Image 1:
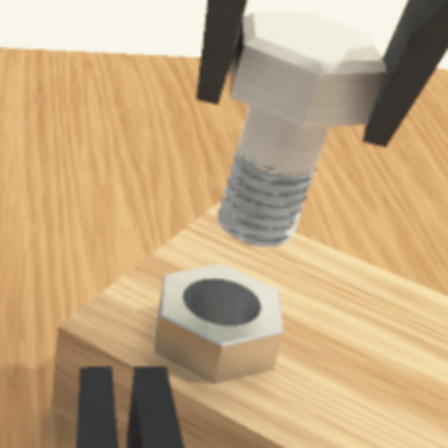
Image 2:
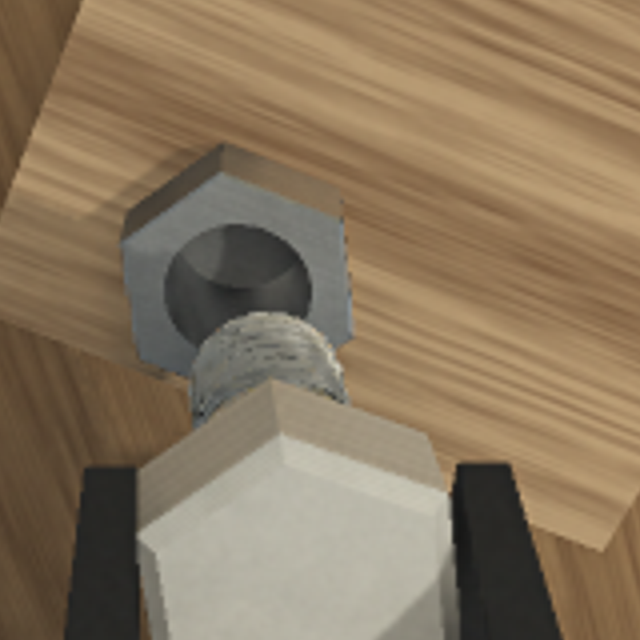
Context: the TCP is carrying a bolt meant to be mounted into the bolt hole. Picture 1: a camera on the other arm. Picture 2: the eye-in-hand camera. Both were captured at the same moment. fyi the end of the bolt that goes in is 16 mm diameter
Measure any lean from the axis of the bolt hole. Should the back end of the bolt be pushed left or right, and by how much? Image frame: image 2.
Left, 5°
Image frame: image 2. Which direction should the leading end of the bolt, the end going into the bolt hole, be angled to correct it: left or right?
right
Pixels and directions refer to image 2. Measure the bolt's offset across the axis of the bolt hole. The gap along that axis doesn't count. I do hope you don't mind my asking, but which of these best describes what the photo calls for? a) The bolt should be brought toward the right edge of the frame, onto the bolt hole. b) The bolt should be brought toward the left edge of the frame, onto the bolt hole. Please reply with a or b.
b
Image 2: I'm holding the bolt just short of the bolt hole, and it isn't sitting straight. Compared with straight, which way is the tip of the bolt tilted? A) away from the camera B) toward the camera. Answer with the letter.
A
